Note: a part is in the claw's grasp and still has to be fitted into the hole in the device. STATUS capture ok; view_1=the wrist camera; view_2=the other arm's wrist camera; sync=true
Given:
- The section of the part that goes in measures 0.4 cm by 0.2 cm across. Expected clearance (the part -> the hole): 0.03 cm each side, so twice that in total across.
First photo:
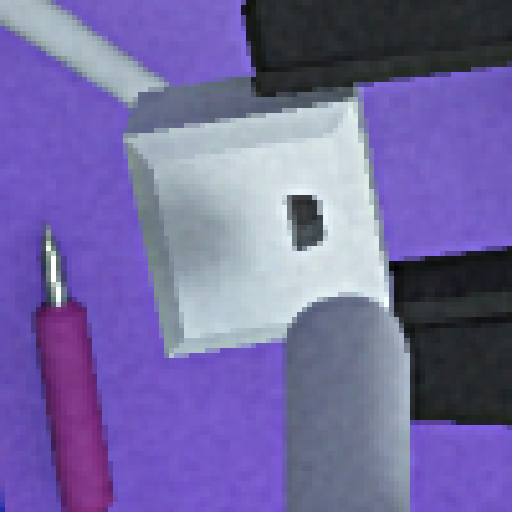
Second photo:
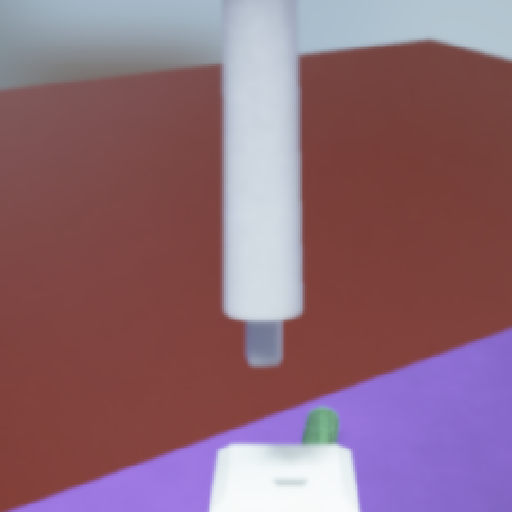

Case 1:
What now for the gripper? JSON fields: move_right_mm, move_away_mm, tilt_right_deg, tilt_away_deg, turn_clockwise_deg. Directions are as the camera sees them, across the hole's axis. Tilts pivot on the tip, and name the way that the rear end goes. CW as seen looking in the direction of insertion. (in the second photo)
{"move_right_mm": 3.0, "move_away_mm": 2.6, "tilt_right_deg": 0, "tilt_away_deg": 0, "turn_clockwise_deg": 1}
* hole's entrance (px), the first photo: [305, 220]
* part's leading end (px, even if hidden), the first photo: [345, 325]
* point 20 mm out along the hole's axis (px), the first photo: [299, 305]
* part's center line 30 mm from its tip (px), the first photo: [347, 497]
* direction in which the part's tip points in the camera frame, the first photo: [-0.05, -0.28, 0.96]
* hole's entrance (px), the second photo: [290, 482]
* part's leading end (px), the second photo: [263, 362]
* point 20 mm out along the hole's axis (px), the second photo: [290, 326]
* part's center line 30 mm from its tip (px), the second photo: [260, 81]
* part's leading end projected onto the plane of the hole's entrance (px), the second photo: [265, 493]
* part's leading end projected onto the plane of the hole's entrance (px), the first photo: [346, 253]
